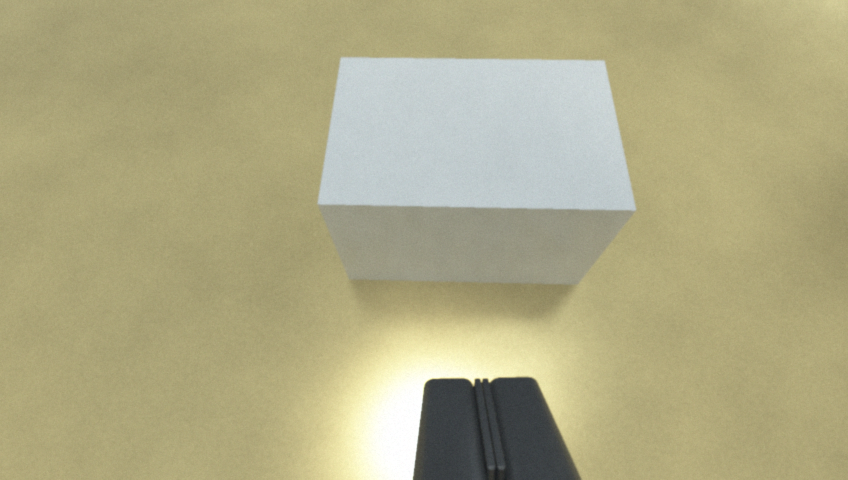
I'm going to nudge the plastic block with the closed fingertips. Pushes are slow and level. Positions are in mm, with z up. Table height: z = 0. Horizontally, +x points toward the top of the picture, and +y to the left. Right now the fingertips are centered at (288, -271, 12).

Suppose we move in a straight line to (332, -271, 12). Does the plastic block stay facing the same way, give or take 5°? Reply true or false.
true
